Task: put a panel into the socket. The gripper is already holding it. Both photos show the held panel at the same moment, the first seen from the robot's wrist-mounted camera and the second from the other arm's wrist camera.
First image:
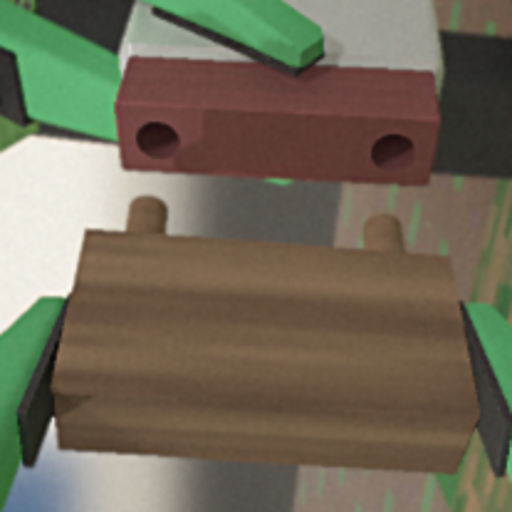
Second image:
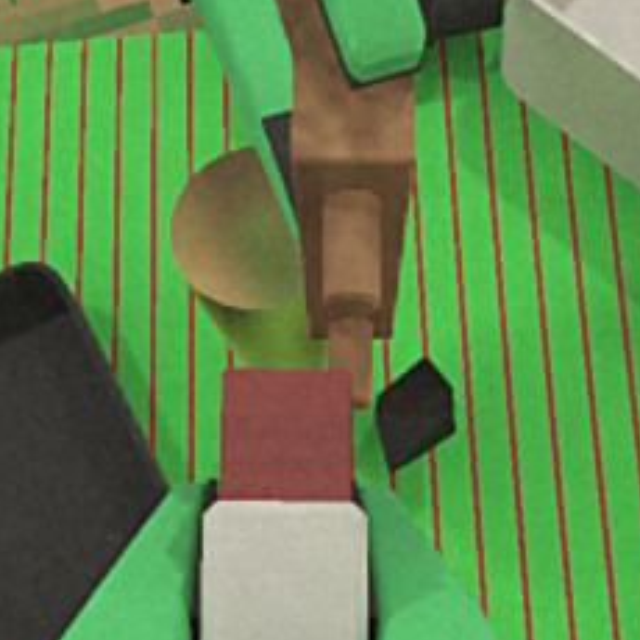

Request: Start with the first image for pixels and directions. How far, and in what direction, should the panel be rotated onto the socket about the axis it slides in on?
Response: 4.3 degrees counterclockwise

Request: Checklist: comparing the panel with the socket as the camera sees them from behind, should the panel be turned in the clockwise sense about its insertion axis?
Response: No

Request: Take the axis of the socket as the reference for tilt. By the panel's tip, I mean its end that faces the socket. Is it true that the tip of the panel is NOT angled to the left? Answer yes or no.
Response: no

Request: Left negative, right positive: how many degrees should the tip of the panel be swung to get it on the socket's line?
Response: 2.9°

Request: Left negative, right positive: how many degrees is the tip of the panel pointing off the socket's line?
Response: -2.9°

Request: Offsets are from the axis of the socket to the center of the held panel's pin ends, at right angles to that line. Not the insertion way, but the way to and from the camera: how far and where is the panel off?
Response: 8.2 mm too far from the camera

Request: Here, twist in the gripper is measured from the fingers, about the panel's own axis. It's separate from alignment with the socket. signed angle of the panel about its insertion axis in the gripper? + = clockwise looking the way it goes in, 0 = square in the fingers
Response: +4.3°
